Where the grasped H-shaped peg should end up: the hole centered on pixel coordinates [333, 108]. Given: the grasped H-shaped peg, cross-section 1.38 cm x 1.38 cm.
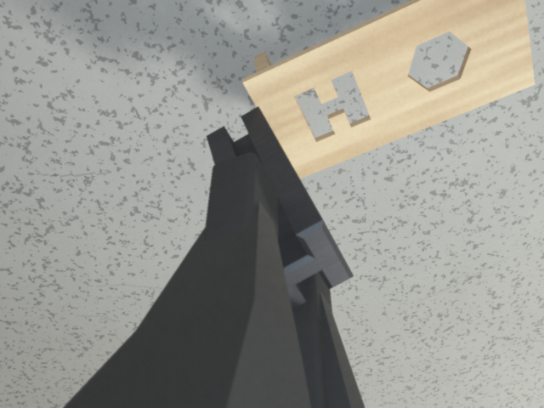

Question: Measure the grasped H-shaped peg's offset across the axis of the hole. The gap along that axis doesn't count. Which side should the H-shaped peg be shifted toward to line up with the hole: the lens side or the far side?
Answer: the lens side

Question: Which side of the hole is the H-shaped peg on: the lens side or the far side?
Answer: the far side

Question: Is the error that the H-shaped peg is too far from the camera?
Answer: Yes

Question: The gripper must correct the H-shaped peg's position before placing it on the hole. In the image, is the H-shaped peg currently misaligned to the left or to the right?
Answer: To the left

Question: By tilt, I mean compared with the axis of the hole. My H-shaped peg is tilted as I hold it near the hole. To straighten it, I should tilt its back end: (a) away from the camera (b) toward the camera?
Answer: a

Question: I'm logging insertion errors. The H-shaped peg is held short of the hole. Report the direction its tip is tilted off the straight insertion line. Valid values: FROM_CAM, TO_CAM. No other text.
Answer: FROM_CAM

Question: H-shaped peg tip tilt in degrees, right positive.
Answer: -10.7

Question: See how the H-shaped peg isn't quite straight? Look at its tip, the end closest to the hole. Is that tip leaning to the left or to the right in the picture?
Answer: Left

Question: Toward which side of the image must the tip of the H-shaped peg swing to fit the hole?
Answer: Right
